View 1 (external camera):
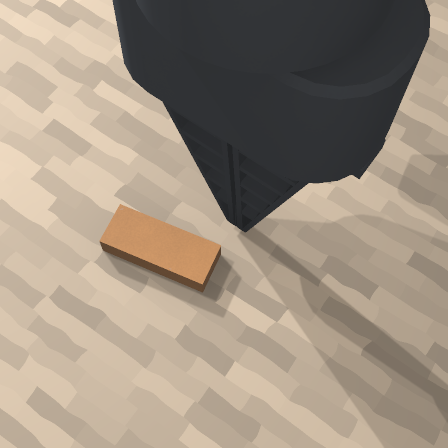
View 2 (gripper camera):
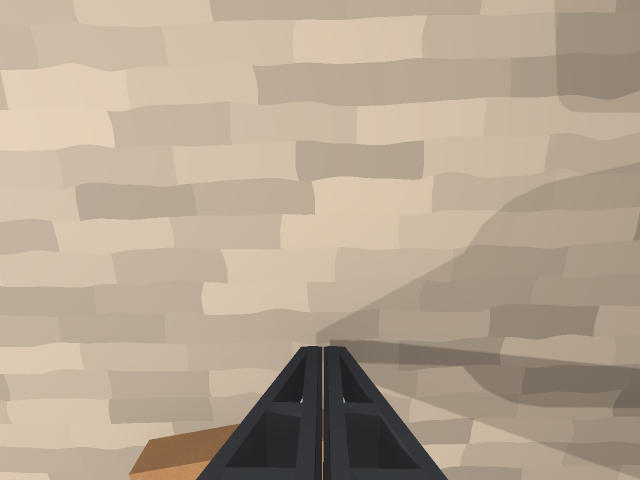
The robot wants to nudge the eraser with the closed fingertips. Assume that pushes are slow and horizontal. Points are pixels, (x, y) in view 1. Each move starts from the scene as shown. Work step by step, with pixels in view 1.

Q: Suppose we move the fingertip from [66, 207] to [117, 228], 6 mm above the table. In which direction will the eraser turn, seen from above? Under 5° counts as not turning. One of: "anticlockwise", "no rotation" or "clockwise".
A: Center of mass: [161, 247]
The line of the push goes through the center of mass.
That leaves almost no lever to turn it.
Answer: no rotation

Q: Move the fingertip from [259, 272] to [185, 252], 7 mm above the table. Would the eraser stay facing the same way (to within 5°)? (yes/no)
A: Center of mass: [161, 247]
The line of the push goes through the center of mass.
That leaves almost no lever to turn it.
Answer: yes

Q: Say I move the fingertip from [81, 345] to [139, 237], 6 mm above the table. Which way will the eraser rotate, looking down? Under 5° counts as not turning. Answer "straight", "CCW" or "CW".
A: Center of mass: [161, 247]
Looking along the push, its line passes 11 mm left of the center of mass.
Pushing on the left turns it clockwise.
Answer: CW

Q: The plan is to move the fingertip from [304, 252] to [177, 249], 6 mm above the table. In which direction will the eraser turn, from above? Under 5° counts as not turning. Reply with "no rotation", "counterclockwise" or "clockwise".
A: Center of mass: [161, 247]
Looking along the push, its line passes 1 mm left of the center of mass.
That leaves almost no lever to turn it.
Answer: no rotation

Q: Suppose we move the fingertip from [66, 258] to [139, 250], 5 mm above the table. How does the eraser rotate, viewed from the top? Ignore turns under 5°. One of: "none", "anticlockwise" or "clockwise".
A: Center of mass: [161, 247]
The line of the push goes through the center of mass.
The fingertip meets that side 58° from head-on, so it slides along it, and the force ends up left of the center of mass.
That turns it clockwise.
Answer: clockwise

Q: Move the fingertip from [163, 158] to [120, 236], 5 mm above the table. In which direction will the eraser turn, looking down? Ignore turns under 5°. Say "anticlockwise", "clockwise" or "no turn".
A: Center of mass: [161, 247]
Looking along the push, its line passes 19 mm right of the center of mass.
Pushing on the right turns it counterclockwise.
Answer: anticlockwise

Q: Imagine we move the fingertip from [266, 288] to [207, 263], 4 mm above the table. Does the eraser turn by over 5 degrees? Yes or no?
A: Center of mass: [161, 247]
Looking along the push, its line passes 2 mm right of the center of mass.
That leaves almost no lever to turn it.
Answer: No

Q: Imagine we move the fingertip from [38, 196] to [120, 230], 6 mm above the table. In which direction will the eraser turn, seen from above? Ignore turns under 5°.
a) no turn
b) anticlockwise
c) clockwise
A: Center of mass: [161, 247]
The line of the push goes through the center of mass.
That leaves almost no lever to turn it.
Answer: a
